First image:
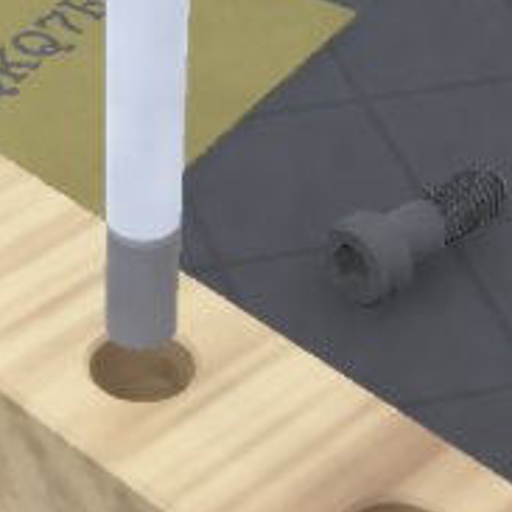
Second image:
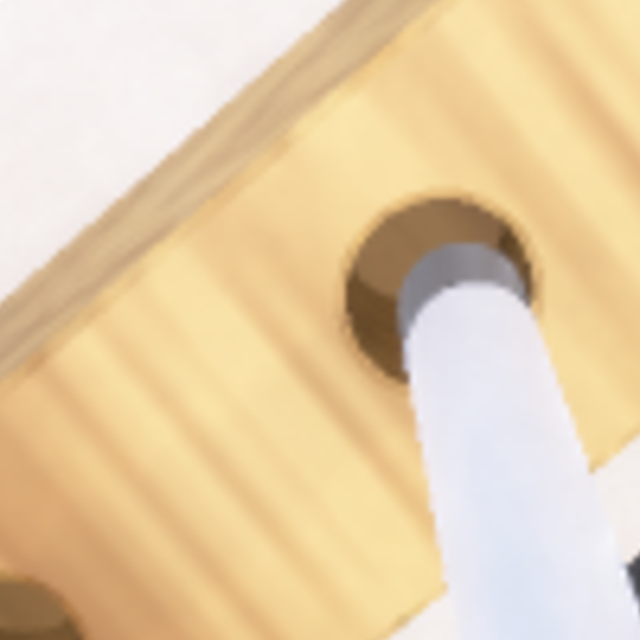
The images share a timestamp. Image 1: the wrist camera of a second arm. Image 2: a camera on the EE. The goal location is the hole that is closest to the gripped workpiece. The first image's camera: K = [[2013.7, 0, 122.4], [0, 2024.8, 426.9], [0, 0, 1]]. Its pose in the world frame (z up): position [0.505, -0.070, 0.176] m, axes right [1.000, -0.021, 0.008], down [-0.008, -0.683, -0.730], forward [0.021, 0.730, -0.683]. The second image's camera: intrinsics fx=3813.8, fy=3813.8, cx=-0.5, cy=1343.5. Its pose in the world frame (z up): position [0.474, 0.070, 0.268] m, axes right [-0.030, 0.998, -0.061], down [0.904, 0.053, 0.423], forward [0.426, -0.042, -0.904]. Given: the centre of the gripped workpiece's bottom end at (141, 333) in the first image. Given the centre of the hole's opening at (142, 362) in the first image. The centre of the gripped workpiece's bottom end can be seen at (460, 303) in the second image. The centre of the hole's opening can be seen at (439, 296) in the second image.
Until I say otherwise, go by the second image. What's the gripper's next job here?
It's lined up and straight, so slide it straight in.
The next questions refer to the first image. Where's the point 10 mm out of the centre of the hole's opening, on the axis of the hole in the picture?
(143, 284)
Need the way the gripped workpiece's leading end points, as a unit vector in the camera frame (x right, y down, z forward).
[-0.01, 0.73, 0.68]
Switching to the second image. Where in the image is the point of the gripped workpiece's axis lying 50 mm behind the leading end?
(513, 500)
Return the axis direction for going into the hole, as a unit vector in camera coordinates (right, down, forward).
[0.06, -0.42, 0.90]
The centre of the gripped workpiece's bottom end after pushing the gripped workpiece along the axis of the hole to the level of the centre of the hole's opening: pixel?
(458, 294)
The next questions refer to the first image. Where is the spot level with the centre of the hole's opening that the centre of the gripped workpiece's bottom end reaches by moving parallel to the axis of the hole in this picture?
(140, 355)
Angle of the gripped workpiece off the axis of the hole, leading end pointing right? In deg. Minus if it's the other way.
0
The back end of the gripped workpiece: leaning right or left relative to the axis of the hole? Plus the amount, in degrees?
0 deg
